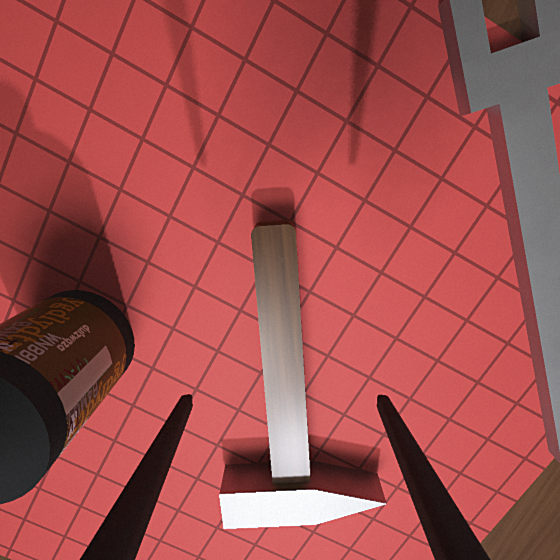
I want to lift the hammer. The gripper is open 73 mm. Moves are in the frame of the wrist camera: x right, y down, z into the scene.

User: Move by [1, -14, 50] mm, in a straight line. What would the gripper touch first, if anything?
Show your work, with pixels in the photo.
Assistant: Path of the gripper's tip: [284, 401] to [284, 345]
Height above the table: 99 mm to 47 mm
Nothing is in the way.
Answer: Nothing
